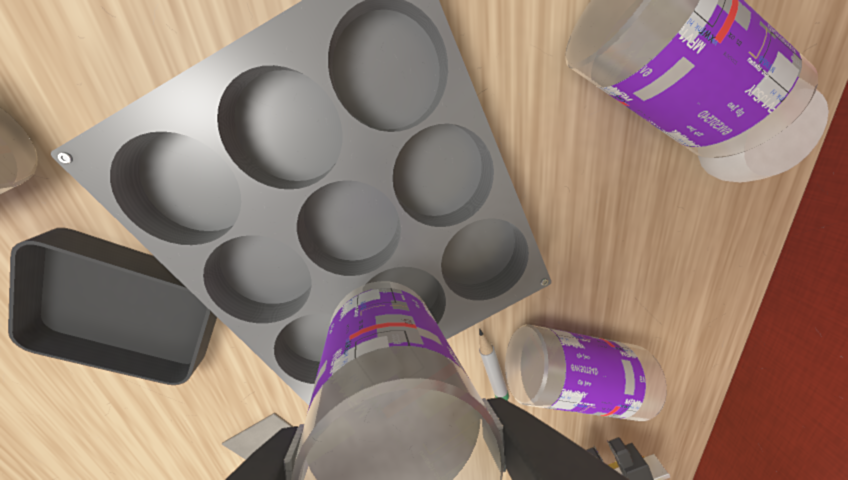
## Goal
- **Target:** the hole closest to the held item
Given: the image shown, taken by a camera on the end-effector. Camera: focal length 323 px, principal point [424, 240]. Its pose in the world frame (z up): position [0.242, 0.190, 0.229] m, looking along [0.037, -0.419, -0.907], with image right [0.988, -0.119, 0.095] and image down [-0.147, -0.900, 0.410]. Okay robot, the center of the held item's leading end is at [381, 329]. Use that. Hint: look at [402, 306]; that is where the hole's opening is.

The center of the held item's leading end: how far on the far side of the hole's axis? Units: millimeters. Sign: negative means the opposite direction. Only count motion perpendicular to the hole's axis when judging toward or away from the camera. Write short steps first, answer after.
Leading end at [381, 329], hole at [402, 306]
Gap along the axis ≈ 28.2 mm
Pushed straight in, it lands at [380, 304]
Its miss has a component of 5.0 px towards the camera
Scale that way ≈ 1.16 px/mm
Offset = 5.0 / 1.16 = 4.3 mm
Answer: -4.3
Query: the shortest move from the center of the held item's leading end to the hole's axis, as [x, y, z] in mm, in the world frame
[15.3, -5.3, -0.9]
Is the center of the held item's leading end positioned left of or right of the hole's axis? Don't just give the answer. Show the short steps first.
Leading end at [381, 329], hole at [402, 306]
Gap along the axis ≈ 28.2 mm
Pushed straight in, it lands at [380, 304]
Its miss has a component of 21.7 px left
Scale that way ≈ 1.39 px/mm
Offset = 21.7 / 1.39 = 15.6 mm
Answer: left
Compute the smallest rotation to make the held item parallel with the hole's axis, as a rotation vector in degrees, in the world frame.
[14, -4, -1]
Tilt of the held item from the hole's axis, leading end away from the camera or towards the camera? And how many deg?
away, 15°
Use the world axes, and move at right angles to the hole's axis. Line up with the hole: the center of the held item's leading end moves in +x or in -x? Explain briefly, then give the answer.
Move right ≈ 15.6 mm, along [1.00, -0.07, -0.06]
Move away from the camera ≈ 4.3 mm, along [-0.07, -1.00, 0.03]
x: 15.6 × 1.0 + 4.3 × -0.07 = 15.3 mm
Answer: +x
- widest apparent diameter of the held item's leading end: 96 px
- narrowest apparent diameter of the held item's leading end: 88 px
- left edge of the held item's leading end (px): [333, 337]
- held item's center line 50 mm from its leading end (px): [387, 369]
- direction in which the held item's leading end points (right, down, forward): [-0.19, -0.13, 0.97]
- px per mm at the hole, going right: 1.4
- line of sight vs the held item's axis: 23°
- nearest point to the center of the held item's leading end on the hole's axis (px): [406, 331]
